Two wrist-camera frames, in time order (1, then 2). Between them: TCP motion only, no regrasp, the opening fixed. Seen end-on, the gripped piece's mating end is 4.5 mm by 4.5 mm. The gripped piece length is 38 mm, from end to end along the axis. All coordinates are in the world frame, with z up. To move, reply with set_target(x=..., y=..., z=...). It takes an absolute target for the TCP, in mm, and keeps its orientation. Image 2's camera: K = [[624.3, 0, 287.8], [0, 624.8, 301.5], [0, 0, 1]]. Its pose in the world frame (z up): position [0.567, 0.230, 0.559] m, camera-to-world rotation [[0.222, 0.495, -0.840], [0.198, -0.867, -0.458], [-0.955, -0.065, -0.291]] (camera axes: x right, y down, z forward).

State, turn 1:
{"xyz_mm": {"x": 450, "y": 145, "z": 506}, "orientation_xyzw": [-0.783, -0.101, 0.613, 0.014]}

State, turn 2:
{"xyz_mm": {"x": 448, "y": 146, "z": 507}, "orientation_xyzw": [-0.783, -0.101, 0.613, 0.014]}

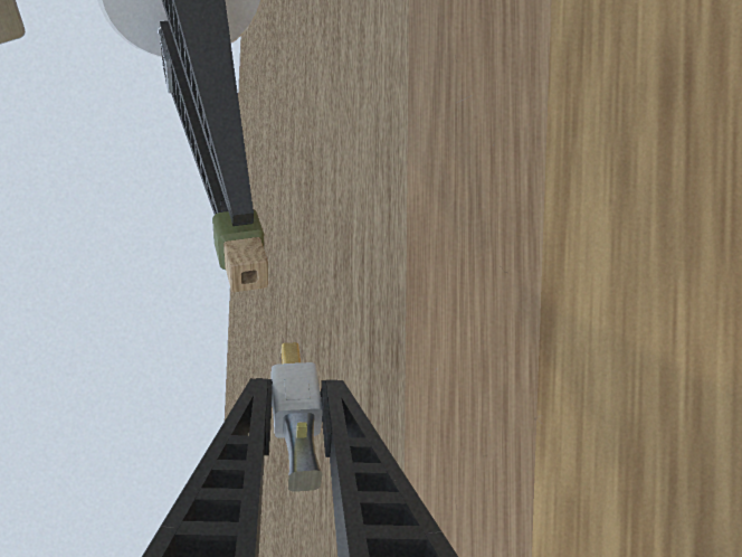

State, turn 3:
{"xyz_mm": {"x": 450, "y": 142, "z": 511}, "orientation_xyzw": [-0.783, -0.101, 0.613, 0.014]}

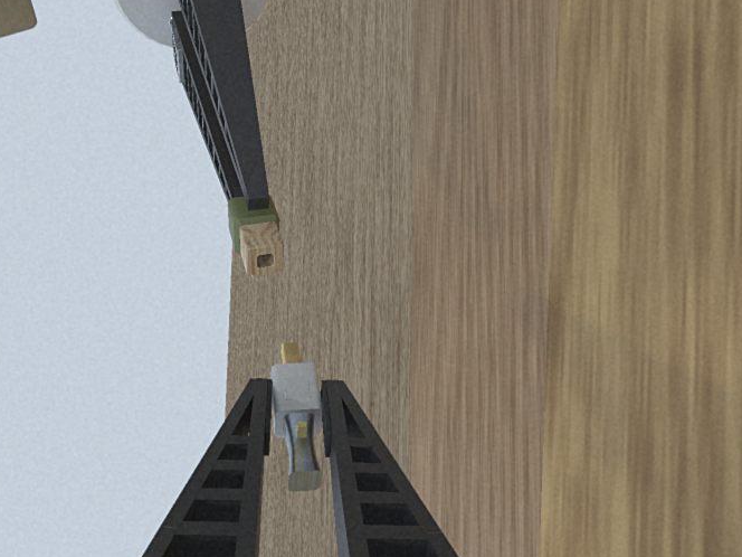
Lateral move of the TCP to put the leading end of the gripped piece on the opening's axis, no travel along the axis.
set_target(x=451, y=146, z=512)
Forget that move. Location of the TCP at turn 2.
{"x": 448, "y": 146, "z": 507}
